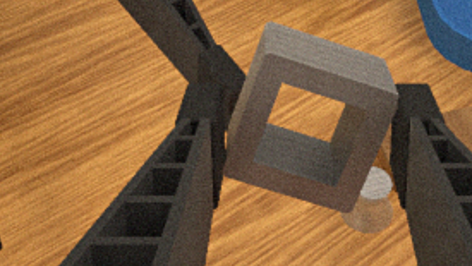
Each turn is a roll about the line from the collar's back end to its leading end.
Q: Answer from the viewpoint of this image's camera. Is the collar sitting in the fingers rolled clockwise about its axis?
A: Yes
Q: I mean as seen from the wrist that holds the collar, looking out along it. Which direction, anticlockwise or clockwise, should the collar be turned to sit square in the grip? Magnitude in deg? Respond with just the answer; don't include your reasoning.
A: 20° anticlockwise
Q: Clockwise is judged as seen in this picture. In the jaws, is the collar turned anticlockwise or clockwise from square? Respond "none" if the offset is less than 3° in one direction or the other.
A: Clockwise
